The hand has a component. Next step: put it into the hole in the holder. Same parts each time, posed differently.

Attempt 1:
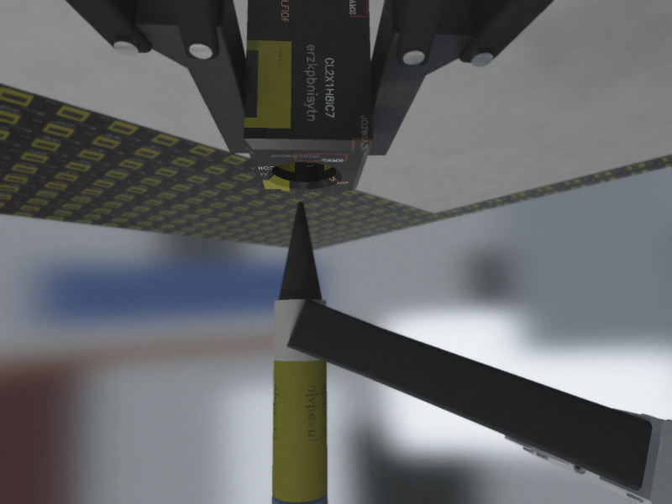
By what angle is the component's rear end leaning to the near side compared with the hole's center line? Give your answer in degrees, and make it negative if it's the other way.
0
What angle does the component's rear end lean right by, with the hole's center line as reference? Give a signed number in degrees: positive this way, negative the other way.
0
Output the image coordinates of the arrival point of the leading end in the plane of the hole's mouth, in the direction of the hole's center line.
(300, 177)
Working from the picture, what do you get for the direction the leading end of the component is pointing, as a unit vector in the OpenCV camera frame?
[-0.01, -0.99, 0.17]

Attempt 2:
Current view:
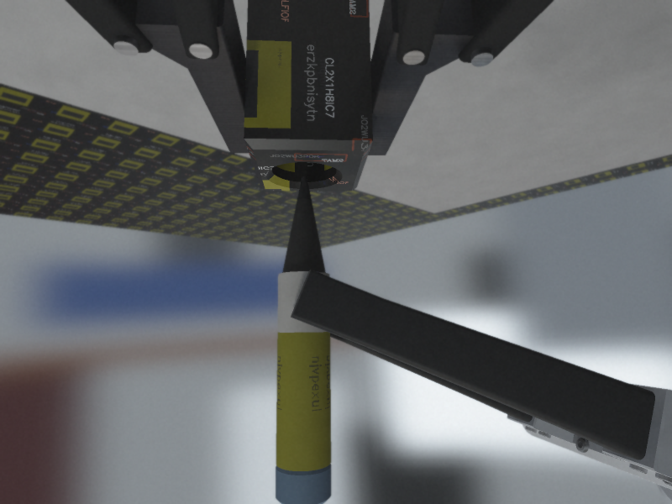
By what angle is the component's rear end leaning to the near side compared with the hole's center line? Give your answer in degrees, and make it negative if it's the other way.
0
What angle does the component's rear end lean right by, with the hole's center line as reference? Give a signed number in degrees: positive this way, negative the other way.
0
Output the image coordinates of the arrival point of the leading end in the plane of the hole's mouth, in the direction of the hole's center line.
(304, 176)
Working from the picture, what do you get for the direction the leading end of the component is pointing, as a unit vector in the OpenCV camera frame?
[-0.01, -0.98, 0.17]

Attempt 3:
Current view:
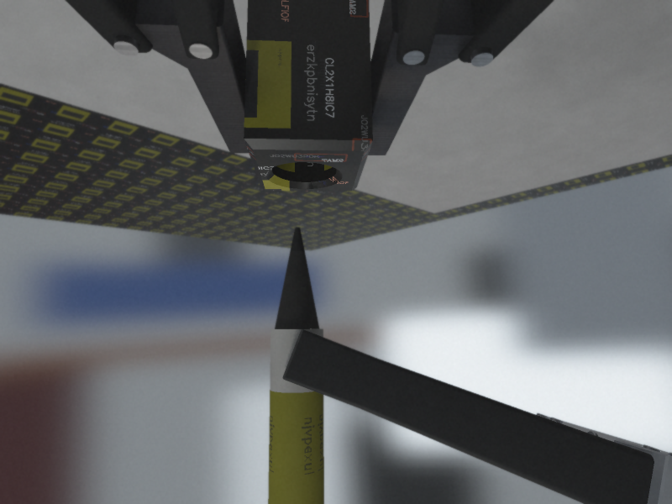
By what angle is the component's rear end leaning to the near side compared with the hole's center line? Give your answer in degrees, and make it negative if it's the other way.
0
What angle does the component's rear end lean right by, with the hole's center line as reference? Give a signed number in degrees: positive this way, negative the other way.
0
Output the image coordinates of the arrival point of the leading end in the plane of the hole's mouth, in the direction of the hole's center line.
(297, 177)
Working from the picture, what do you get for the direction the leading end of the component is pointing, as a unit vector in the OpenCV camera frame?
[-0.01, -0.98, 0.17]

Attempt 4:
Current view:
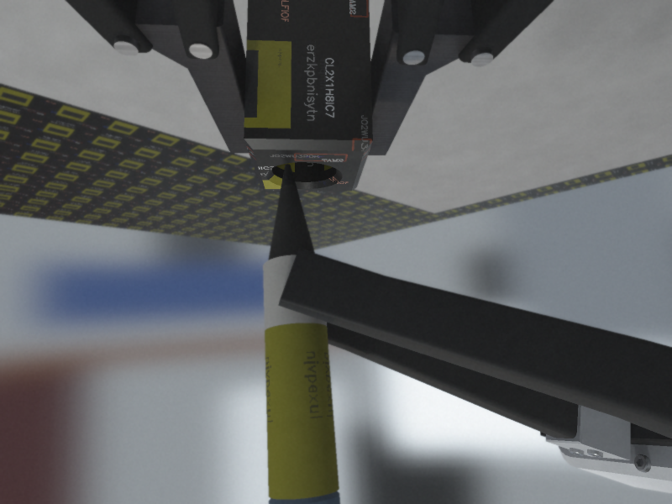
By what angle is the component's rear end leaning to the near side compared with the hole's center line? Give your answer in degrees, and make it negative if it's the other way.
11
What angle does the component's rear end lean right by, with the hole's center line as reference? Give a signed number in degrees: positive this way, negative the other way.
3
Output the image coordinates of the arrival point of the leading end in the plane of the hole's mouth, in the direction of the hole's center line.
(287, 164)
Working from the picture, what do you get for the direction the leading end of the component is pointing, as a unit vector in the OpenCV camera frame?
[-0.08, -0.93, 0.36]

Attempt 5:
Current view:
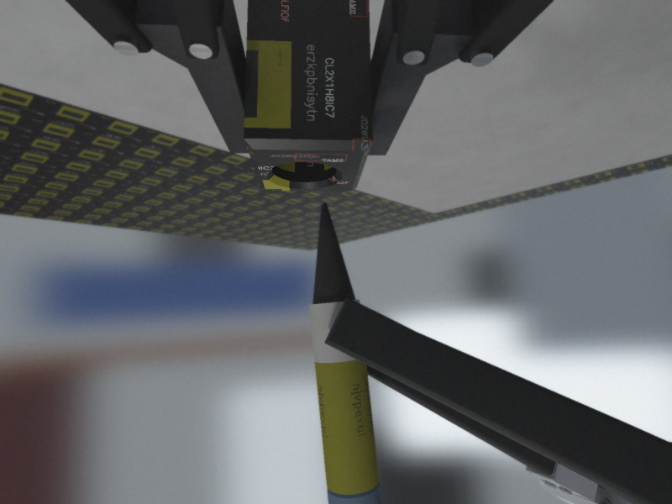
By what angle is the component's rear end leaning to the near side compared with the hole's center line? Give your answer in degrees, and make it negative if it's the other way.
-4
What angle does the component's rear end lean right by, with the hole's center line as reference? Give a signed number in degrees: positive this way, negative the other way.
6
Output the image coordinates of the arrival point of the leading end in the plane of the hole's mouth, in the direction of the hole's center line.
(323, 178)
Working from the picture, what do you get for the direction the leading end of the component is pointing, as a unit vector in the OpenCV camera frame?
[-0.10, -0.99, 0.10]

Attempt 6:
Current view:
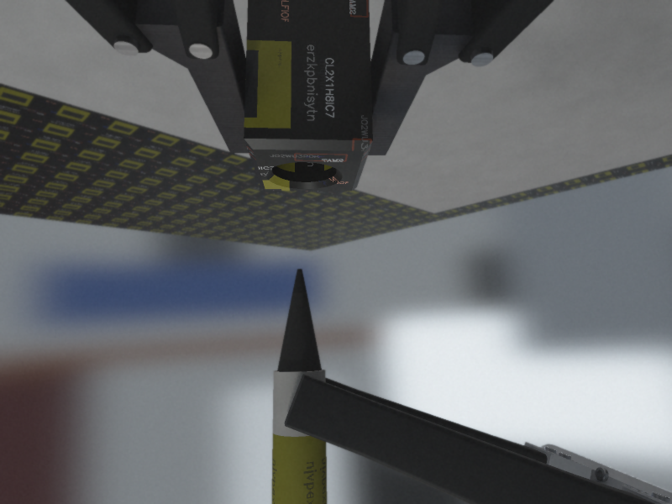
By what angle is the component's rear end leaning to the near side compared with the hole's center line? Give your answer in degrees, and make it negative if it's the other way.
3
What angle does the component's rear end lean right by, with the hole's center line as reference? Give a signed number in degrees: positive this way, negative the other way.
0
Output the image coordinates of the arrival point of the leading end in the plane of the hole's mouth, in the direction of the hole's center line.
(300, 182)
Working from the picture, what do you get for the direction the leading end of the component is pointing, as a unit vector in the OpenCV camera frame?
[-0.02, -0.98, 0.22]

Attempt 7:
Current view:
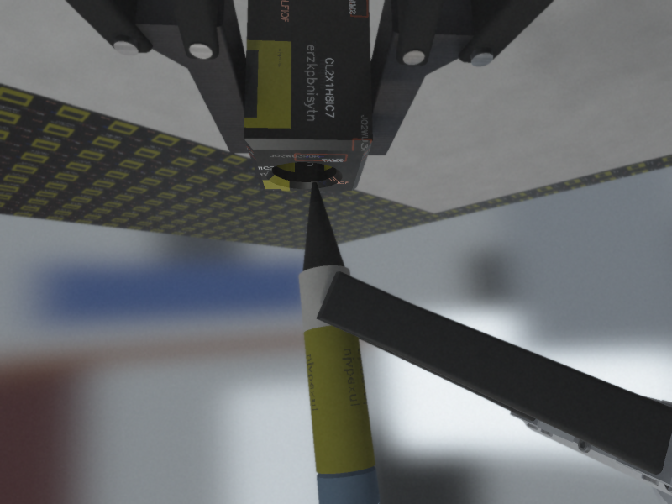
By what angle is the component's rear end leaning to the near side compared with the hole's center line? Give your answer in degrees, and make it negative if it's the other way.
10
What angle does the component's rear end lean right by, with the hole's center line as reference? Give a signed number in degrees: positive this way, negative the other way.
5
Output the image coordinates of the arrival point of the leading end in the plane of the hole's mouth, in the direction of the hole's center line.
(314, 181)
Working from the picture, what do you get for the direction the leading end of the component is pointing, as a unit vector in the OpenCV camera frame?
[-0.11, -0.94, 0.33]

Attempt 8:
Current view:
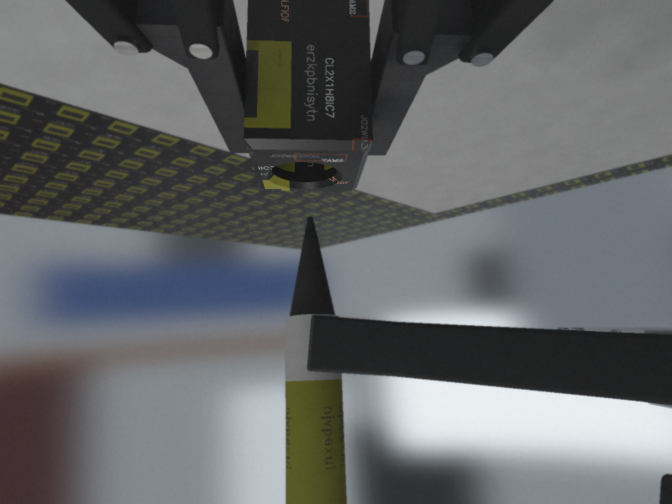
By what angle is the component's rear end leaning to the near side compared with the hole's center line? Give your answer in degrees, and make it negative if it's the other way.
7
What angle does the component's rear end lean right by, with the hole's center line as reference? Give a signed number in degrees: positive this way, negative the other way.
1
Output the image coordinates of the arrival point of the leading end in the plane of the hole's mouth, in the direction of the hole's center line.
(310, 175)
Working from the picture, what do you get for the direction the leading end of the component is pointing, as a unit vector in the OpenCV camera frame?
[-0.04, -0.96, 0.28]
